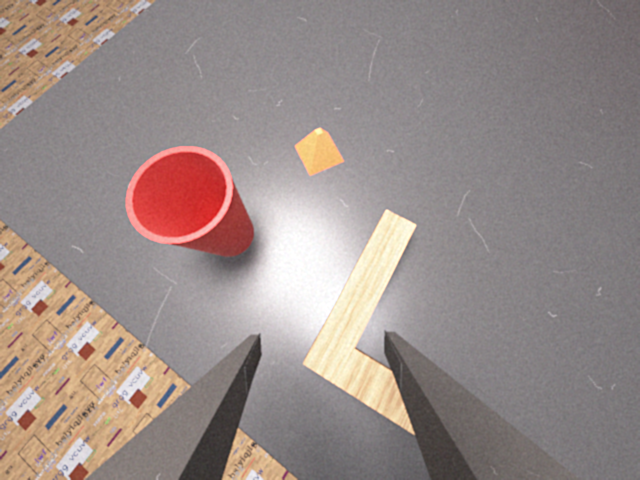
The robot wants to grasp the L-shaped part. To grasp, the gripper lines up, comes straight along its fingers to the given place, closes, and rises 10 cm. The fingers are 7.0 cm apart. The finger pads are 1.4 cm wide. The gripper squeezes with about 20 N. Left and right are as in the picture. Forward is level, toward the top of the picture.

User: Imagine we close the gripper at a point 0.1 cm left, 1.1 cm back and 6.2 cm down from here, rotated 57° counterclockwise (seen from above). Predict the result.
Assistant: A finger hits the L-shaped part on the way in.
